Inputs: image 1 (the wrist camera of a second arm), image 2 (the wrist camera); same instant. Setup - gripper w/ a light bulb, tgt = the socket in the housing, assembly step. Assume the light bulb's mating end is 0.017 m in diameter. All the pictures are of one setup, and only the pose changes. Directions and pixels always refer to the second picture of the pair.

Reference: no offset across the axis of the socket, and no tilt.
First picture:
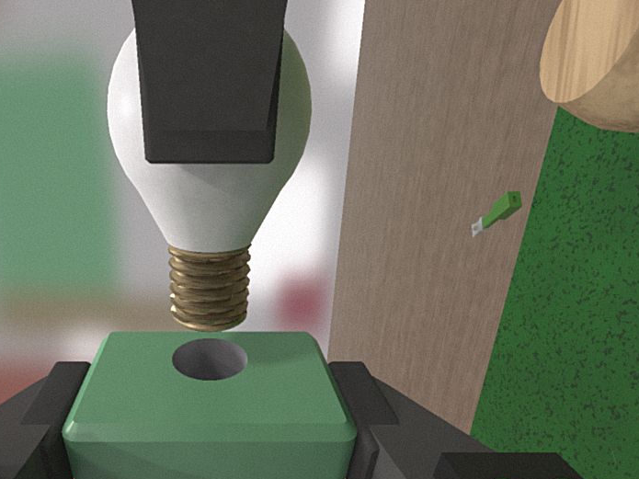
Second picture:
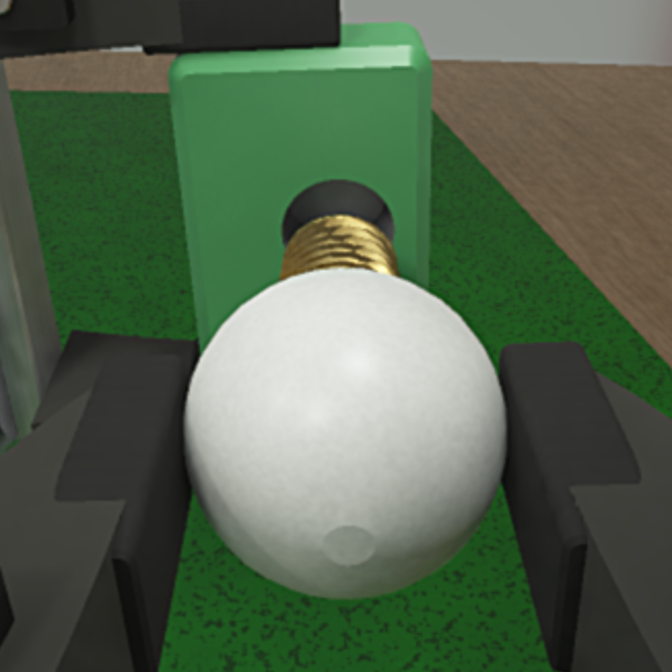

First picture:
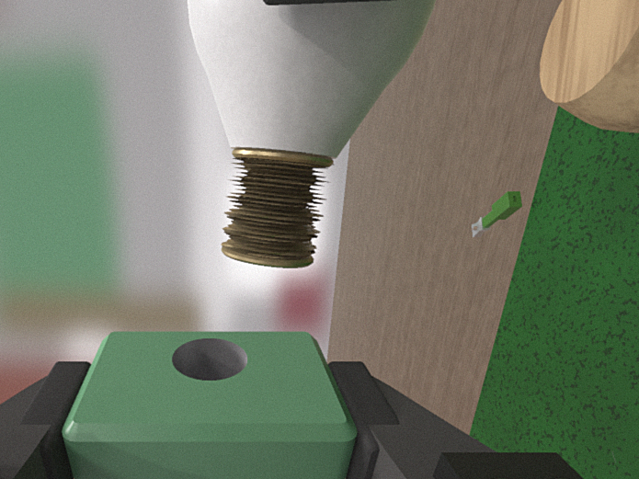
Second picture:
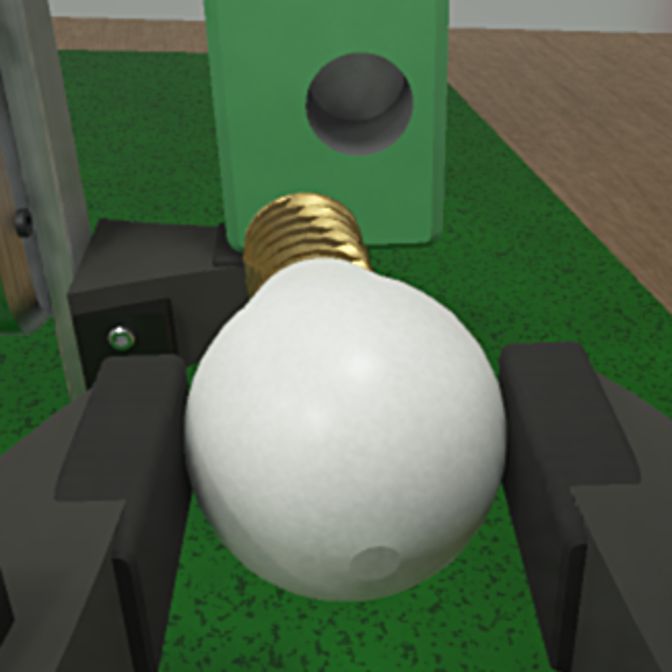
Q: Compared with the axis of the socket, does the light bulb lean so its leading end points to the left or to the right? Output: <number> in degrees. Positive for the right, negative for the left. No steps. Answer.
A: -8

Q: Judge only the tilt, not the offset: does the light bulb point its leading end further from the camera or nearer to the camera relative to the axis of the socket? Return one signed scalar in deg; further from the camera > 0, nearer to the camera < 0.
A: -6
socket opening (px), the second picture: [359, 105]
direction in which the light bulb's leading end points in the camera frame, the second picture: [-0.15, -0.55, 0.82]
